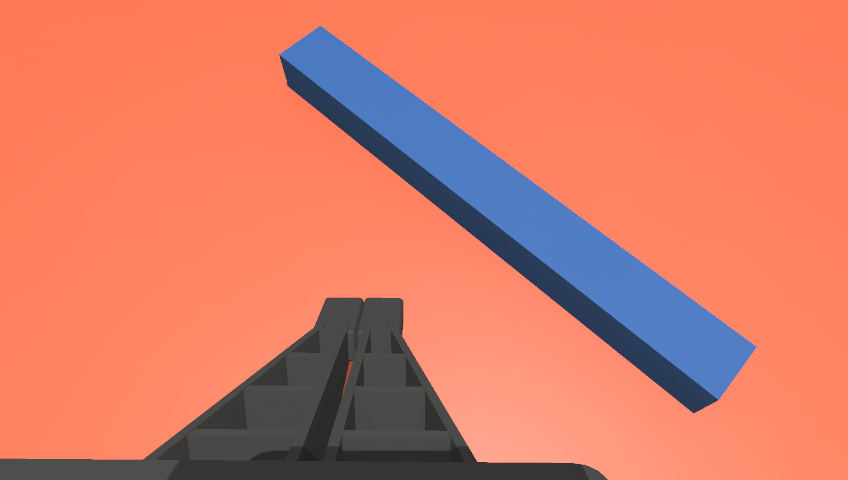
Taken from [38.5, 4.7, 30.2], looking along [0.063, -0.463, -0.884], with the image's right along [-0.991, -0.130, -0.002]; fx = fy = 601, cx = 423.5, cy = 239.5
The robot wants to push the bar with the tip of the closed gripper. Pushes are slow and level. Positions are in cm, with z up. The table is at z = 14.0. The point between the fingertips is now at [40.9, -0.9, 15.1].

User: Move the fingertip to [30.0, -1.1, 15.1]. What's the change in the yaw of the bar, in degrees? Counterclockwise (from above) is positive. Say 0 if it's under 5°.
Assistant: 12

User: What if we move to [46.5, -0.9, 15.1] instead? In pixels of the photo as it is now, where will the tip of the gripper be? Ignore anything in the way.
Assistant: [163, 286]

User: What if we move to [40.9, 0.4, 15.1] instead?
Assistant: [356, 355]
